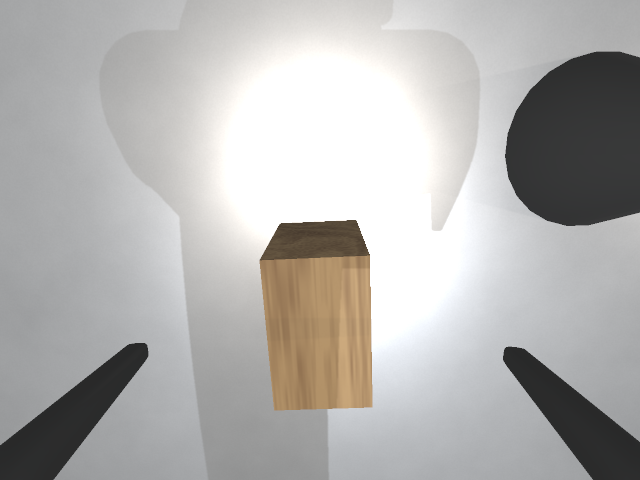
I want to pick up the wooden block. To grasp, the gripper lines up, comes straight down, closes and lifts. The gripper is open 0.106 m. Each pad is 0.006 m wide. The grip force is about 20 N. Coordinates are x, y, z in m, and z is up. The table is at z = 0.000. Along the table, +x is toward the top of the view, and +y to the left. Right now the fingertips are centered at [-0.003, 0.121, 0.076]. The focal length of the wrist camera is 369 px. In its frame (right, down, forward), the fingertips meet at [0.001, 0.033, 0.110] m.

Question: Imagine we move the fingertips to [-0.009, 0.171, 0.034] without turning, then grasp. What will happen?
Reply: A finger hits the wooden block on the way in.

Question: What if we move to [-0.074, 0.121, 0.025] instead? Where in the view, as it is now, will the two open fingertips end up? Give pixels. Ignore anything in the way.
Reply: [215, 420] and [434, 423]

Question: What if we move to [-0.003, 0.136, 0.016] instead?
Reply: [176, 278] and [409, 279]

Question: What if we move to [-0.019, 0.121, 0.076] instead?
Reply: [154, 396] and [496, 400]

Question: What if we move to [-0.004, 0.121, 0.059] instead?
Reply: [171, 326] and [480, 329]

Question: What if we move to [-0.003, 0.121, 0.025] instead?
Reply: [203, 285] and [447, 287]

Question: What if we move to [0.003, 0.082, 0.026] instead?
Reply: [293, 274] and [544, 276]

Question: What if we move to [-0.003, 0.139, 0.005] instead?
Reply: [179, 270] and [398, 271]
